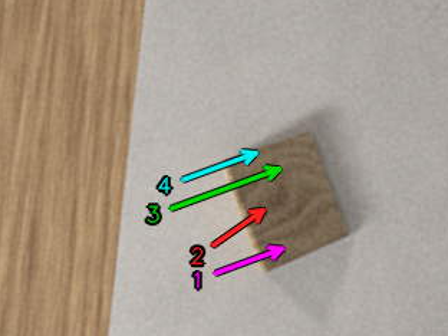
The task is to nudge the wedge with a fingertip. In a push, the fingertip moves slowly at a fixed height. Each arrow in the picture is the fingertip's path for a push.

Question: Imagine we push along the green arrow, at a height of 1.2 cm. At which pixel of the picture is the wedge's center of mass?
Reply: [273, 203]

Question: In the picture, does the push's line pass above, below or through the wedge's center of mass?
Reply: Above it

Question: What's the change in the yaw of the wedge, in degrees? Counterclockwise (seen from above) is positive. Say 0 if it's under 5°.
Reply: -49
